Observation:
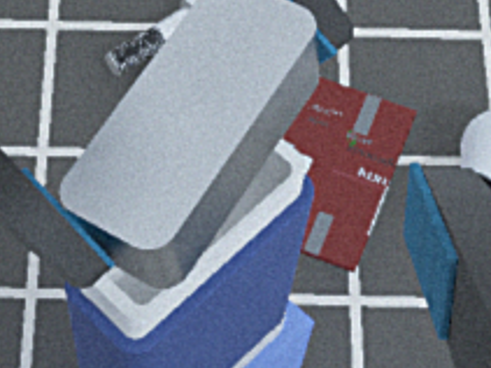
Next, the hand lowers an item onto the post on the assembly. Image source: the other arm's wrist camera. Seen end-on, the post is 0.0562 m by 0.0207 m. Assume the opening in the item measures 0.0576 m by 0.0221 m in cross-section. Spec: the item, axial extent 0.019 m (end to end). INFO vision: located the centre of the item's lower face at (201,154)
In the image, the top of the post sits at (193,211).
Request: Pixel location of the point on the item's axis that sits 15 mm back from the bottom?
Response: (192,117)

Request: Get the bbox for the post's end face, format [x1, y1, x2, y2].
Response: [69, 108, 311, 323]

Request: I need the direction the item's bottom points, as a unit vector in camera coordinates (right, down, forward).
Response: [0.14, 0.45, 0.88]

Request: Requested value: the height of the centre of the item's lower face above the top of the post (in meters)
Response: 0.0226 m

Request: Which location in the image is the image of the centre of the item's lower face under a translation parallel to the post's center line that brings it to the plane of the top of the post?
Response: (199,202)

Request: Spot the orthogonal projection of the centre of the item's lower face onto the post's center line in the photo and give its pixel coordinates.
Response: (195,163)

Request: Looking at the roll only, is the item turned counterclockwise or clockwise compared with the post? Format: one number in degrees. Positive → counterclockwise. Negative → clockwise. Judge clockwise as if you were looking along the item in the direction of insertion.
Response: 12.1

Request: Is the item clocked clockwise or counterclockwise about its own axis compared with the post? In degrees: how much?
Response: Counterclockwise, 12.1°

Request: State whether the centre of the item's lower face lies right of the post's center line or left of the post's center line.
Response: Right

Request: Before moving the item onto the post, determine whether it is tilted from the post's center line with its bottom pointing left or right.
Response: Right

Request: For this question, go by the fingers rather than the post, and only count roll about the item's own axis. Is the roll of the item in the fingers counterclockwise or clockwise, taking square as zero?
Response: Counterclockwise
